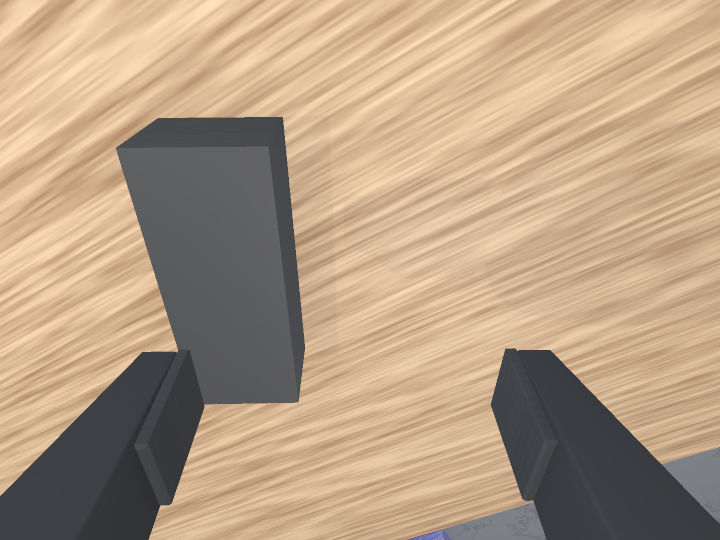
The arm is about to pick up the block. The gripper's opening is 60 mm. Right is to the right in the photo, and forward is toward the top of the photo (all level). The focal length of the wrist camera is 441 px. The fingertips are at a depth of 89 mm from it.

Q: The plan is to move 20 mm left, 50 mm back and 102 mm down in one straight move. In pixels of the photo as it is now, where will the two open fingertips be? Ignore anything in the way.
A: (239, 286) and (371, 286)

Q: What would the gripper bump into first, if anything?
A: The block

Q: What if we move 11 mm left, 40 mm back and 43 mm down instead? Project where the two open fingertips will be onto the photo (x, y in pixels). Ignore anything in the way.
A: (225, 365) and (406, 365)

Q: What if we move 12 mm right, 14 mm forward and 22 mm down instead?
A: (269, 259) and (533, 259)

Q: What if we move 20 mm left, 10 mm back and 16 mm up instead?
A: (68, 487) and (401, 483)

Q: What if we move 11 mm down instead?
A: (213, 339) and (482, 338)
